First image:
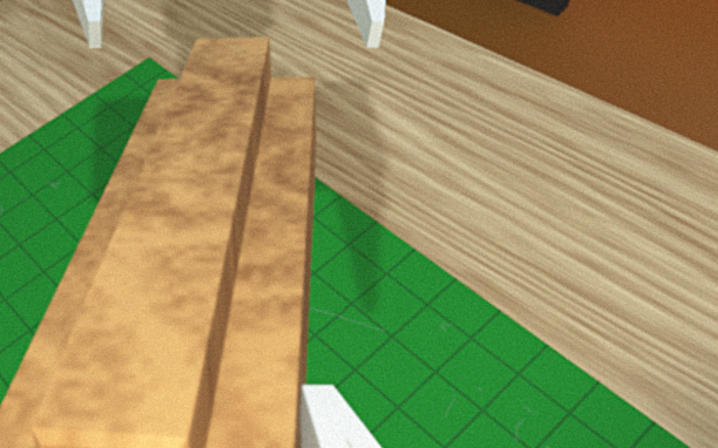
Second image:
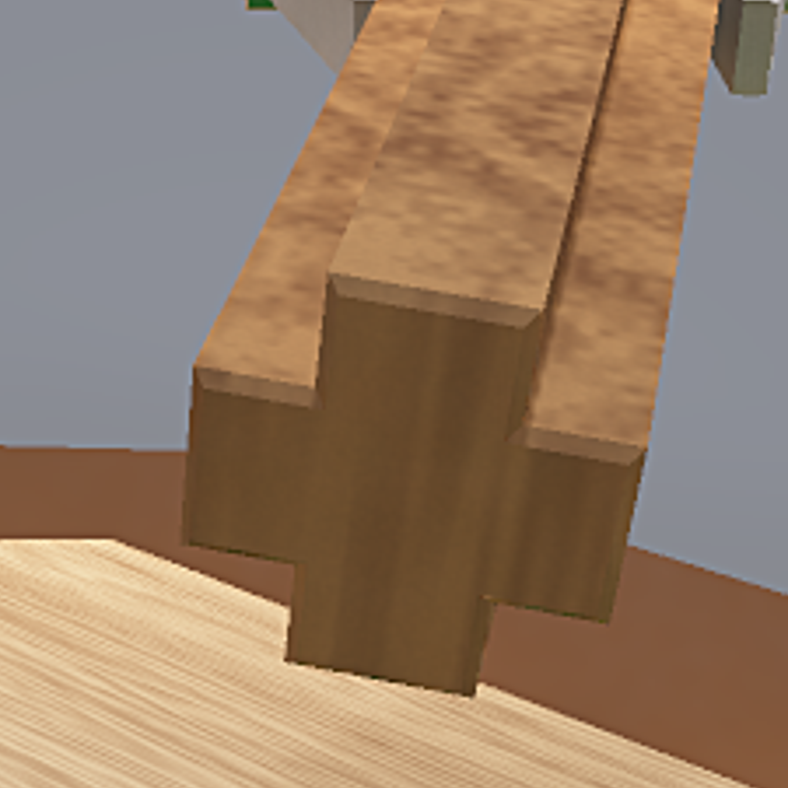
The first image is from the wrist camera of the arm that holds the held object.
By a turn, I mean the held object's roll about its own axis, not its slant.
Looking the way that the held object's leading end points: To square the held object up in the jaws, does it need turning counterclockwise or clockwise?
clockwise
